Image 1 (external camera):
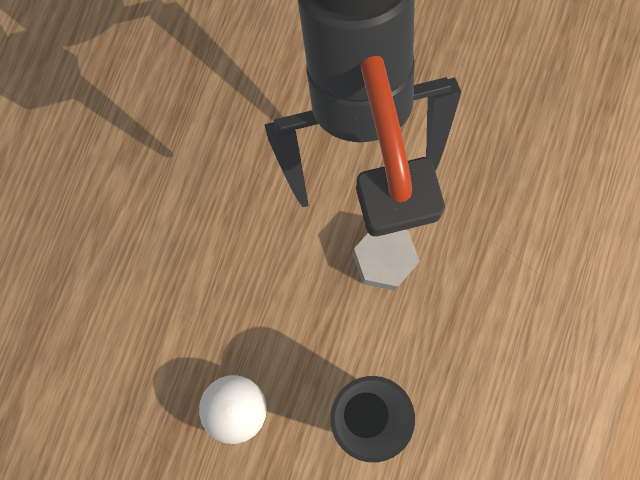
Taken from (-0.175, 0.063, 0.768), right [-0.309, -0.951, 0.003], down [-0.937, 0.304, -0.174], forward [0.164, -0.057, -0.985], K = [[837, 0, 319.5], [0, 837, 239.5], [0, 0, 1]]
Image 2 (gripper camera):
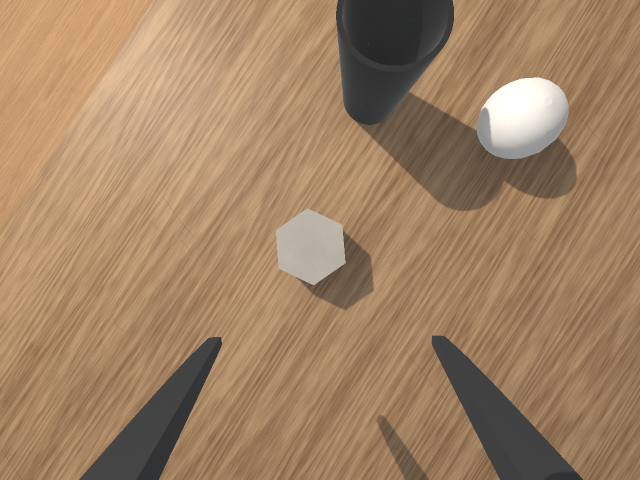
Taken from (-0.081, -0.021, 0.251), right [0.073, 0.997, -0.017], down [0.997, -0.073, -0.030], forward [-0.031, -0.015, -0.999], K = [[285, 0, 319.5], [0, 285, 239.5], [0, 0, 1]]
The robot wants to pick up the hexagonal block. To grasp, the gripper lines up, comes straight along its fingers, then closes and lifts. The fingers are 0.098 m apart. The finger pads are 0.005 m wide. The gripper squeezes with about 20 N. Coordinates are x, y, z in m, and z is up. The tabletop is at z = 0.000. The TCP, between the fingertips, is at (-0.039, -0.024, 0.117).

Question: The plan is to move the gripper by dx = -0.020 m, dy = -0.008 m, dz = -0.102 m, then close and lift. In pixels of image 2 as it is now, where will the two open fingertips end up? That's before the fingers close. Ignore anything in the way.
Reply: (255, 276) and (373, 275)

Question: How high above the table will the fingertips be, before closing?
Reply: 0.015 m

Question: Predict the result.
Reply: A finger catches its edge, and pushes it aside.

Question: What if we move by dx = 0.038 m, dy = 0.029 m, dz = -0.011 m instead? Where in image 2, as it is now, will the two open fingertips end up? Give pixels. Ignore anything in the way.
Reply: (291, 405) and (487, 404)

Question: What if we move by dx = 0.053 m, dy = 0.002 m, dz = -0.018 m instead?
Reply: (244, 430) and (431, 429)
